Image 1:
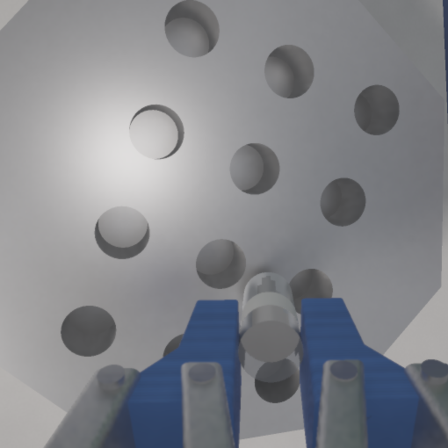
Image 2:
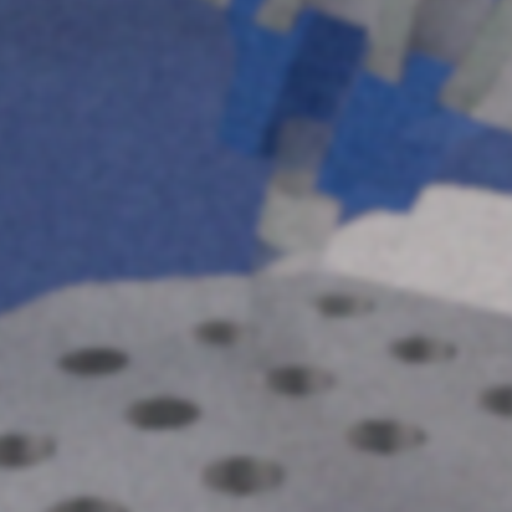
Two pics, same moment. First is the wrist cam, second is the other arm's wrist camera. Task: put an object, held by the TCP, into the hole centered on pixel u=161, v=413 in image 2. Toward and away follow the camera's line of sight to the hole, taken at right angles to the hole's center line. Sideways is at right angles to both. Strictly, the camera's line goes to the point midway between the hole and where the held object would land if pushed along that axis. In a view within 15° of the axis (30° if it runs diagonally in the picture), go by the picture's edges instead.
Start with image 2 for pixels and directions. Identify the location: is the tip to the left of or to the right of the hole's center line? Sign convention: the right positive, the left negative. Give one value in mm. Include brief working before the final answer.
Tip at (273,332), hole at (161,413)
Gap along the axis ≈ 3.7 mm
Pushed straight in, it lands at (273,350)
Its miss has a component of 112.9 px to the right
Scale that way ≈ 5.49 px/mm
Offset = 112.9 / 5.49 = 20.6 mm
So: +20.6

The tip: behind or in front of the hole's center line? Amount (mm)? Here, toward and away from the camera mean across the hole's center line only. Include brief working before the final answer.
Image 2: tip at (273,332), hole at (161,413)
Image 1: tip at (267,294), hole at (255,169)
Let g be the gap along the axis, d the offset away from image 2's camera, and s the offset to the right in image 2
s ≈ 20.6 mm
In image 2 it looks 14.6 mm out along the axis: 0.91 g + 0.42 d - 0.02 s = 14.6
In image 1 it looks 34.0 mm across the axis (down is positive): 0.68 d + 0.74 s = 34.0
Solving: g = 3.8 mm, d = 27.6 mm
So: behind, 27.6 mm

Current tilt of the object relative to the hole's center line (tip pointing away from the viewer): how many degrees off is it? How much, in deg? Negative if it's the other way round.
+8
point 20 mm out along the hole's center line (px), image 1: (274,171)
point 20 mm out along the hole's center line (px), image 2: (157,306)
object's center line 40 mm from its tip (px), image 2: (317,140)
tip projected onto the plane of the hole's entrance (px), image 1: (264,291)

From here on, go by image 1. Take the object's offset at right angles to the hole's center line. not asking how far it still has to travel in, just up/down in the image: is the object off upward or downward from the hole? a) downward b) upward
a

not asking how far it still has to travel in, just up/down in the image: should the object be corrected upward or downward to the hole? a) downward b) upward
b
